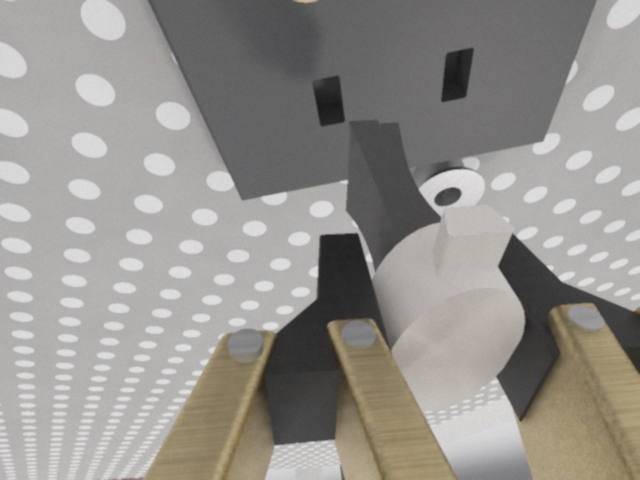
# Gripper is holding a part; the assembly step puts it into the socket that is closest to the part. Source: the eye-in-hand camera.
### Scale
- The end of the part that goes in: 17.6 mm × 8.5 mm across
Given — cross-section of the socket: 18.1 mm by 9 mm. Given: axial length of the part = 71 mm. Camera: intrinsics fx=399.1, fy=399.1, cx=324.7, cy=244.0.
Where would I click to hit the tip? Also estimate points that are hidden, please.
(360,147)
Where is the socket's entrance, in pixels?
(329,102)
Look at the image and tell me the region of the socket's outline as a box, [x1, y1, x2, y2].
[311, 74, 345, 127]
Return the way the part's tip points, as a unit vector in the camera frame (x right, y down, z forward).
[-0.14, -0.67, 0.73]
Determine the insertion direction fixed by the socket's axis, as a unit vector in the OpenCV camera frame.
[-0.12, -0.80, 0.59]
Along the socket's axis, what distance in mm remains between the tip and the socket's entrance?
25 mm
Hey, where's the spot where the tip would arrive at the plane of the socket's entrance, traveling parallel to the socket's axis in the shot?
(347,97)
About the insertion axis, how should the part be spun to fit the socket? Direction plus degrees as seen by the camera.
CCW 11°
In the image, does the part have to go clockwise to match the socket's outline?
No.
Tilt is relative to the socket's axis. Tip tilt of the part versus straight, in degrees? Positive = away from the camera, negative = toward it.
+10°
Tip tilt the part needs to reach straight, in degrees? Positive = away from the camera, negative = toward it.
-10°
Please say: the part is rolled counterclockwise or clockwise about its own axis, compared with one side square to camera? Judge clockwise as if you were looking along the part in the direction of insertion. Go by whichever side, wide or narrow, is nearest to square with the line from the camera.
Clockwise
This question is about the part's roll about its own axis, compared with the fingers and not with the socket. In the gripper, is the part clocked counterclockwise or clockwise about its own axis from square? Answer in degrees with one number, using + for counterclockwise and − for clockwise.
0
